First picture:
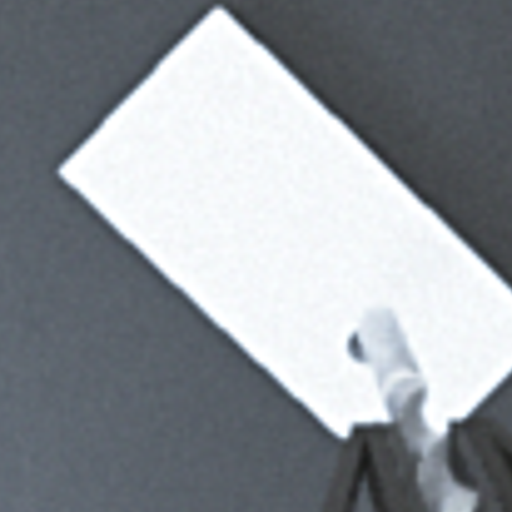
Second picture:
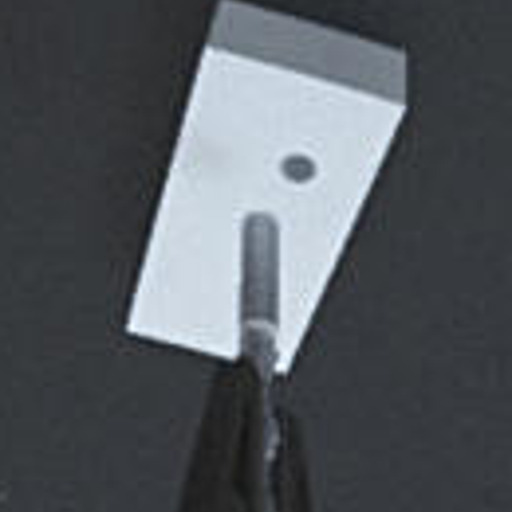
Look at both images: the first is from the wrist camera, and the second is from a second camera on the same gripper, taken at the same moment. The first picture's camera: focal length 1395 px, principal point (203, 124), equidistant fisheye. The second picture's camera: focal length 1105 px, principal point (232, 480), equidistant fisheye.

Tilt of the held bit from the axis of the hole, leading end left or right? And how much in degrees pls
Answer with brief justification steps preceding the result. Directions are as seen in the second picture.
Leading end at (260, 223)
30 mm back along its center line: (258, 335)
If it were straight, that would be at (238, 343)
The difference has a component of 18.9 px right
At about 6.32 px/mm, that's 18.9 / 6.32 = 3.0 mm
Its rear end leans asin(3.0 / 30) = 6° that way, so its leading end points left
Answer: left, 6°
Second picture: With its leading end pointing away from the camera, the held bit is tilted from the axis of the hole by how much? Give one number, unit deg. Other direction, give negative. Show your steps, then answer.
If it were straight, the held bit would be seen about 40° from end-on
It's seen about 36° from end-on
Its rear end leans 40 - 36 = 4° towards the camera, so its leading end points away from the camera
Answer: 4
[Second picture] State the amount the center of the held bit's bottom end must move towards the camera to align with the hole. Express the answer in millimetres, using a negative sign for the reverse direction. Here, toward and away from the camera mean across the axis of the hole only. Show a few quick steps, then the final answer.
The second picture: leading end at (260, 223), hole at (298, 168)
The first picture: leading end at (378, 324), hole at (366, 345)
Let g be the gap along the axis, d the offset away from the second picture's camera, and s the offset to the right in the second picture
s ≈ -5.1 mm
In the second picture it looks 10.8 mm out along the axis: 0.6 g + 0.8 d + 0.02 s = 10.8
In the first picture it looks -2.0 mm out along the axis: 0.23 g - 0.87 d + 0.43 s = -2.0
Solving: g = 13.7 mm, d = 3.4 mm
Answer: 3.4
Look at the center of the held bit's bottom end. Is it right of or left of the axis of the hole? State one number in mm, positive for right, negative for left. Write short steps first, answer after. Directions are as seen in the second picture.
Leading end at (260, 223), hole at (298, 168)
Gap along the axis ≈ 13.4 mm
Pushed straight in, it lands at (268, 178)
Its miss has a component of 27.7 px left
Scale that way ≈ 5.41 px/mm
Offset = 27.7 / 5.41 = 5.1 mm
Answer: -5.1
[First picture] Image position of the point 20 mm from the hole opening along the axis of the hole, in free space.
(381, 373)
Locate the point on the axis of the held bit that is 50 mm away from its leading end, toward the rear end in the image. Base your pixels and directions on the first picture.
(428, 454)
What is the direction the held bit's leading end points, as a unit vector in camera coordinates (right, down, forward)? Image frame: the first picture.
[0.00, -0.17, 0.99]
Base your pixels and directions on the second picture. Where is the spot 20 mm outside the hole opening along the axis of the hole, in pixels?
(287, 237)
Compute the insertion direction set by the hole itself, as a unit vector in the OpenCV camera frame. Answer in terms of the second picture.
[0.13, -0.80, 0.59]
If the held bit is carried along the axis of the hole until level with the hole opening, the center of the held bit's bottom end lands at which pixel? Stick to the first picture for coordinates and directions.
(368, 308)
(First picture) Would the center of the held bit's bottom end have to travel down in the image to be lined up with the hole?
yes
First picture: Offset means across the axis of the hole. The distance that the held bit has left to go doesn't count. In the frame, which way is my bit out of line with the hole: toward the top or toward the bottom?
top
